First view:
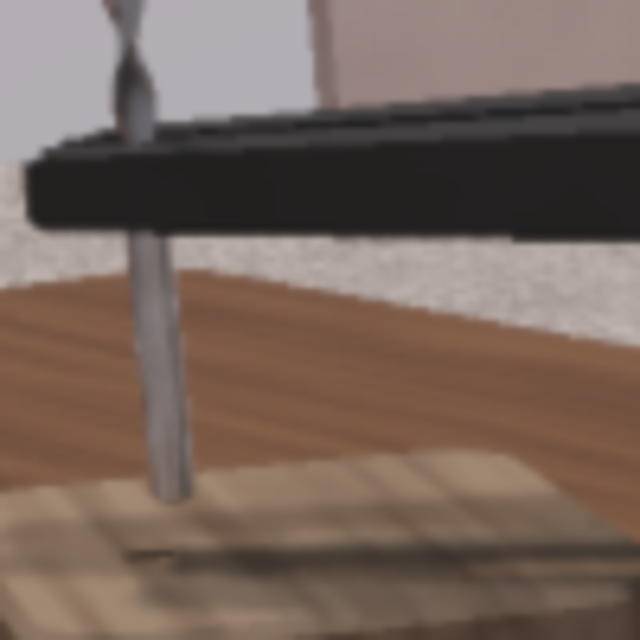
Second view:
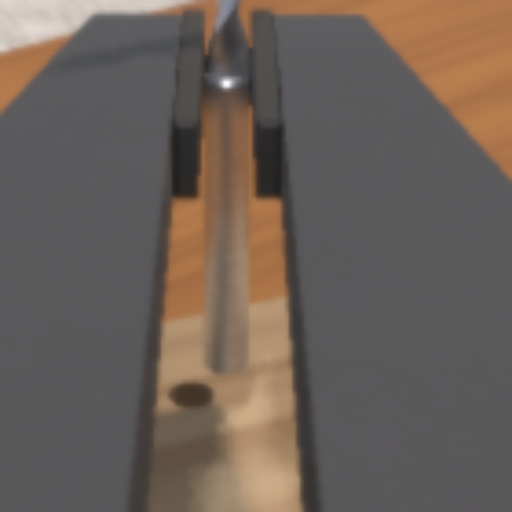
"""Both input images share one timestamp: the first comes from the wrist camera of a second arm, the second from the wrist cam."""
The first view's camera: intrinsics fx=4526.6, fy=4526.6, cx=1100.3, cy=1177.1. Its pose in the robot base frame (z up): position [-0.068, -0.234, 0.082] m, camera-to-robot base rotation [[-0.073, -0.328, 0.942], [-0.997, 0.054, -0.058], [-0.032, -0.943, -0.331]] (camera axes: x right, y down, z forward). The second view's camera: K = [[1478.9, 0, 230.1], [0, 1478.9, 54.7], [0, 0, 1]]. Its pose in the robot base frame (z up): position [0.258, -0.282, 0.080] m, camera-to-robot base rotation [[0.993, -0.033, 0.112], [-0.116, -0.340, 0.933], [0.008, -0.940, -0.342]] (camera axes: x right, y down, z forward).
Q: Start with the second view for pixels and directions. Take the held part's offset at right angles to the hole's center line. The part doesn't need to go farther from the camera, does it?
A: Yes, it does.
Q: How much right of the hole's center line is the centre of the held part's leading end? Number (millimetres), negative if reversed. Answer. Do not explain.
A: +3
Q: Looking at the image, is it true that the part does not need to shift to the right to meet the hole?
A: Yes
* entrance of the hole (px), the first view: [148, 555]
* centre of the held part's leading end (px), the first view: [174, 498]
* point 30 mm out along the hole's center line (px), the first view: [105, 140]
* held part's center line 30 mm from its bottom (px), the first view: [132, 84]
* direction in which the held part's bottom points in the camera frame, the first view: [0.03, 0.94, 0.33]
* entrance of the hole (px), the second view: [191, 395]
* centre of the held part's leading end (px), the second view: [225, 366]
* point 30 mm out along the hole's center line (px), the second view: [190, 23]
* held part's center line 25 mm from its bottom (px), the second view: [227, 50]
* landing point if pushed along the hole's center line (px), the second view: [225, 407]
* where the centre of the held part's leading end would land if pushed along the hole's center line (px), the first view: [179, 547]
